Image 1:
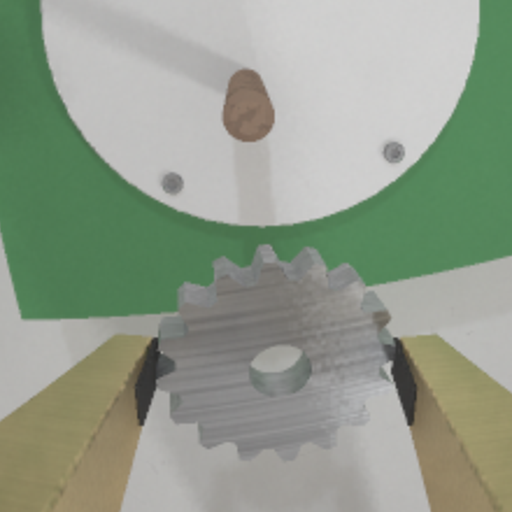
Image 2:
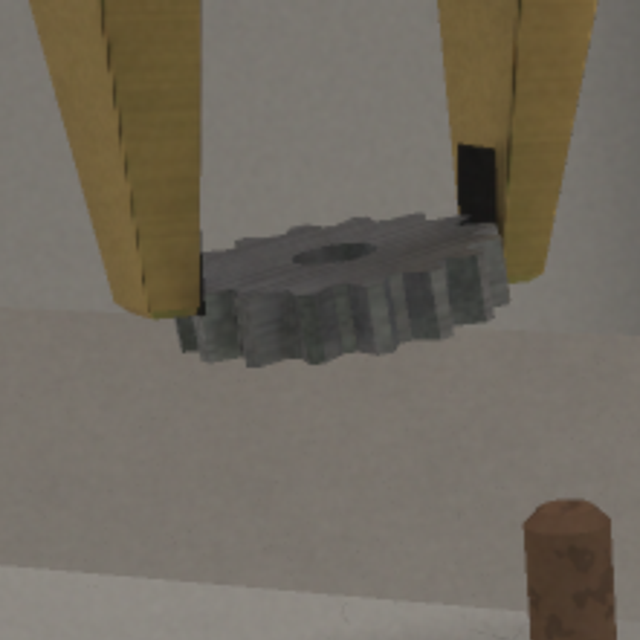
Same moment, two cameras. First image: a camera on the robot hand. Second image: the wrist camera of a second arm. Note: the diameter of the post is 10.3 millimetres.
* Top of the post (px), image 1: (248, 117)
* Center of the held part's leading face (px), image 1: (273, 348)
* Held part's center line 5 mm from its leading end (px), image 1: (277, 362)
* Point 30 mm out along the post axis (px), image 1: (251, 148)
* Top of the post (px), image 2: (566, 506)
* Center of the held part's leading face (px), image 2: (345, 319)
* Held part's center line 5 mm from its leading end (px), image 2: (338, 279)
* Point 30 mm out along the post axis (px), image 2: (551, 247)
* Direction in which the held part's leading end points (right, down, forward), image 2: [0.11, 0.89, 0.44]
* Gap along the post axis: 0.0171 m
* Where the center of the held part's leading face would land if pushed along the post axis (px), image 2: (358, 452)
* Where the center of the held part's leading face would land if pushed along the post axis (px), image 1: (269, 308)

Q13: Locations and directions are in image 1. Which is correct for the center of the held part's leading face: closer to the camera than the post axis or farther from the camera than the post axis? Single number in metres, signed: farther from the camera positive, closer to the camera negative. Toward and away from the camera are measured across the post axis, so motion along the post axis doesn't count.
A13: 0.0406

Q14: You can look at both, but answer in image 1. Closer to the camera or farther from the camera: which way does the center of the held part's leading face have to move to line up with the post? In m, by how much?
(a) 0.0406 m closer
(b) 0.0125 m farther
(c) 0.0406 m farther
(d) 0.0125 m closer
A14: a

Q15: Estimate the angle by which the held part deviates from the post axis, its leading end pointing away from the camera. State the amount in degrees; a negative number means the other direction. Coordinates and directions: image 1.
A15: -0.8

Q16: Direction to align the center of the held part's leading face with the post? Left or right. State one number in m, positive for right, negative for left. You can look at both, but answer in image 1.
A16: -0.0002

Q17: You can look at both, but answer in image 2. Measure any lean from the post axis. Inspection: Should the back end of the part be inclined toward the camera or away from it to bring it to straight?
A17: The back end should be inclined 2.4° away from the camera.
